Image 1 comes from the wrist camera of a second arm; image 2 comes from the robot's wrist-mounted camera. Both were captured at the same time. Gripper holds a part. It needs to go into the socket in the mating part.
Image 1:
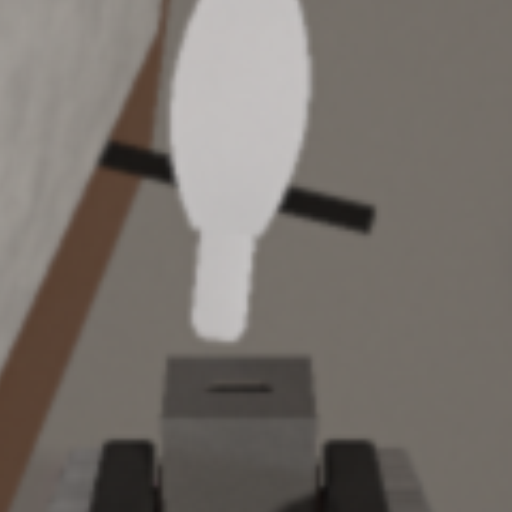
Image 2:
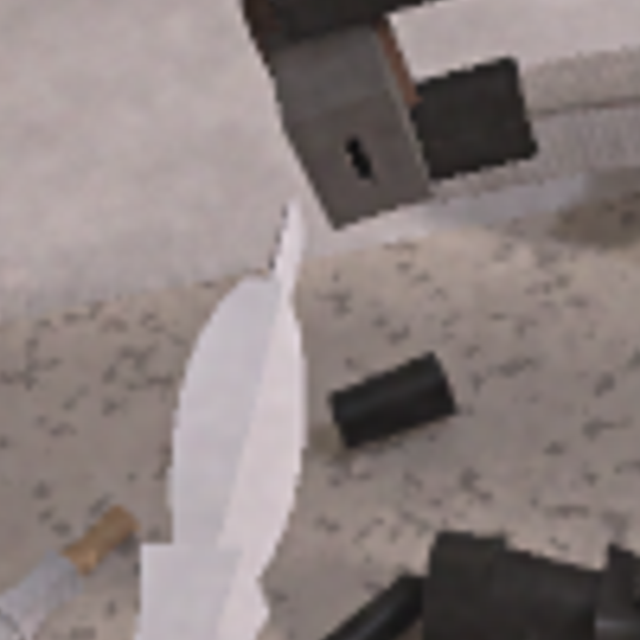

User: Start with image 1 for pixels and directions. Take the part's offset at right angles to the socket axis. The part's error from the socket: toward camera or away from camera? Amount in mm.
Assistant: Away from camera, 8.4 mm.
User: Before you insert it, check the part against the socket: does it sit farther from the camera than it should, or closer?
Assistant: Farther
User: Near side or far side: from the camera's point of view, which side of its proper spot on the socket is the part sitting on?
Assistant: Far side
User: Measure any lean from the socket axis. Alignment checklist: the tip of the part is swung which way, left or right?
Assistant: left
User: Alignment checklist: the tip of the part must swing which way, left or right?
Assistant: right
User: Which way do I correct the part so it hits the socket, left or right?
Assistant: right
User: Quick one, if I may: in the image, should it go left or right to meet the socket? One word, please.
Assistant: right
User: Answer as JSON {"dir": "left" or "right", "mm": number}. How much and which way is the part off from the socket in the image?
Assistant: {"dir": "left", "mm": 2.6}
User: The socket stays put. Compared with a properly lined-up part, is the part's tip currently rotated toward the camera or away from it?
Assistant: The tip is rotated 17° toward the camera.
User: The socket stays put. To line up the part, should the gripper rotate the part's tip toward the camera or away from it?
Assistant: Rotate the tip 17° away from the camera.
